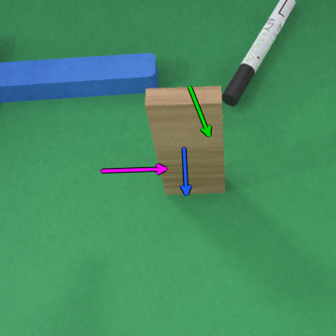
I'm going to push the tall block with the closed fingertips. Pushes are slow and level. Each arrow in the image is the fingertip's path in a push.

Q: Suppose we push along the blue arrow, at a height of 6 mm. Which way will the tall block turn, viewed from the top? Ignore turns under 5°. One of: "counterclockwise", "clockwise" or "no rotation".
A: counterclockwise
